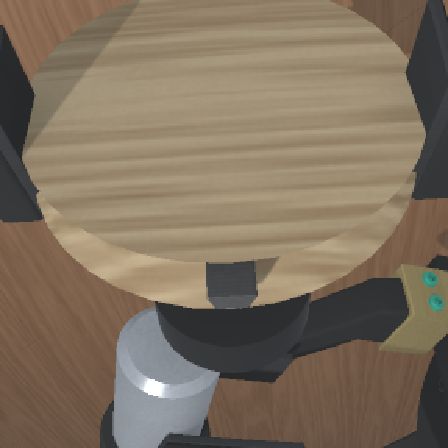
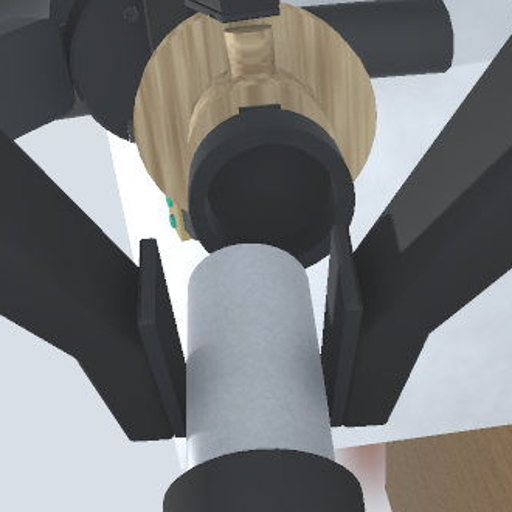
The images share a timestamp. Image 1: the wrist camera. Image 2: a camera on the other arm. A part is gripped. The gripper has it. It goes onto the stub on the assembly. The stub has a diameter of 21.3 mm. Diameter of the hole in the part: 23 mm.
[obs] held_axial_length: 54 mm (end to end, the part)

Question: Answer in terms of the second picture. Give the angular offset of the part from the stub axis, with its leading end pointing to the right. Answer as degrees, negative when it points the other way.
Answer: 1
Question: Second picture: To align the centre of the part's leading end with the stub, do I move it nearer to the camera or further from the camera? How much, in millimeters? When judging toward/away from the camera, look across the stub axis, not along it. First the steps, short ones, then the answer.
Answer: The second picture: leading end at (272, 205), stub at (247, 282)
The first picture: leading end at (232, 305), stub at (171, 345)
Let g be the gap along the axis, d the offset away from the second picture's camera, and s the offset to the right in the second picture
s ≈ 5.5 mm
In the second picture it looks 13.1 mm out along the axis: 0.68 g - 0.73 d + 0.02 s = 13.1
In the first picture it looks 10.3 mm across the axis (right is positive): -0.99 d - 0.14 s = 10.3
Solving: g = 7.1 mm, d = -11.2 mm
Final answer: further, 11.2 mm
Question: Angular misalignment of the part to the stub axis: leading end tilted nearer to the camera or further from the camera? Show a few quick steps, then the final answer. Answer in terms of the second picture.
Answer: Leading end at (272, 205)
50 mm back along its center line: (254, 116)
If it were straight, that would be at (255, 79)
The difference has a component of 34.7 px further from the camera
At about 3.71 px/mm, that's 34.7 / 3.71 = 9.4 mm
Its tail end leans asin(9.4 / 50) = 11° that way, so its leading end points nearer to the camera
Final answer: nearer
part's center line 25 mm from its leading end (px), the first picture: (228, 226)
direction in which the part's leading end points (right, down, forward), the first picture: [0.08, 0.65, 0.76]
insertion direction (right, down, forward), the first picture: [-0.11, 0.66, 0.74]
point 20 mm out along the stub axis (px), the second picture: (242, 214)
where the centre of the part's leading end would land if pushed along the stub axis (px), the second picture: (275, 230)
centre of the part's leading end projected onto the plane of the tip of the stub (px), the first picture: (227, 324)
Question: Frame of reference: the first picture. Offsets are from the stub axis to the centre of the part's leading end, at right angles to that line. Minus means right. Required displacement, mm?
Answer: 9.8 mm
